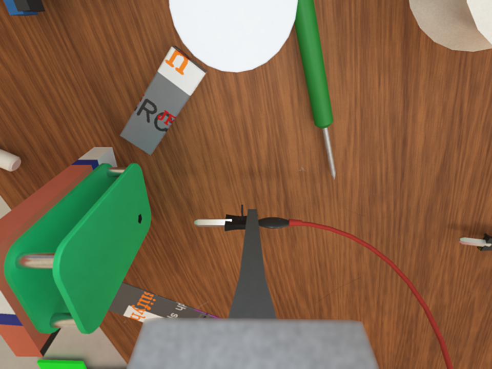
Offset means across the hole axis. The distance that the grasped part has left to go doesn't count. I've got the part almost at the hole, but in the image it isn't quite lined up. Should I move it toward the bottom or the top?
top

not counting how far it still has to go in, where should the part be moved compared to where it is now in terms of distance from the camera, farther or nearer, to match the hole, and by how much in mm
farther, 9 mm
